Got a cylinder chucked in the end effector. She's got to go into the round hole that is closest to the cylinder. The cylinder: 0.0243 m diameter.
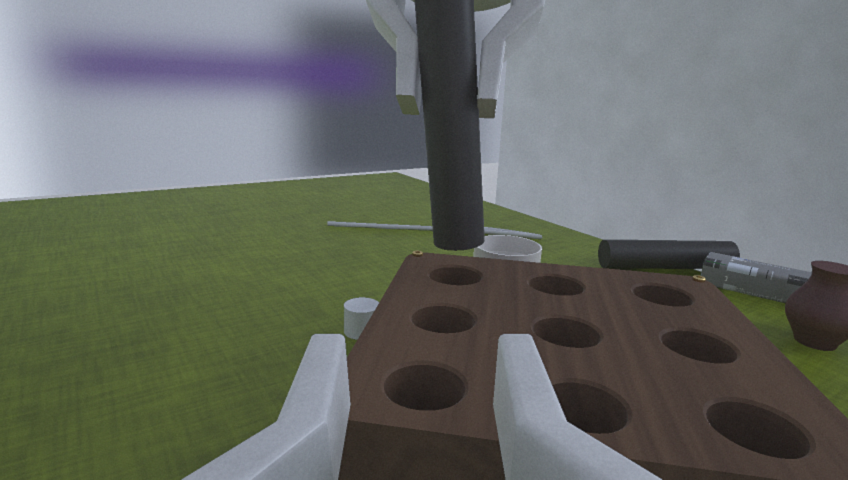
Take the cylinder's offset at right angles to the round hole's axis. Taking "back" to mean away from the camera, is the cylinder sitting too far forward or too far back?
too far forward
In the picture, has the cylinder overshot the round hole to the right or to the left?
It has overshot to the right.
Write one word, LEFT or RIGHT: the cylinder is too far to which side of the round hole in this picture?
RIGHT
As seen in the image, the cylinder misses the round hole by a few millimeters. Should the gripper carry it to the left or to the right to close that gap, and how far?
To the left, 1.0 mm
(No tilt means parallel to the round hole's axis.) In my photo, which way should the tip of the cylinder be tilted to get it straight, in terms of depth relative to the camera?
Toward the camera
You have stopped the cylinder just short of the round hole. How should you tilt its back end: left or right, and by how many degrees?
Right, 7°
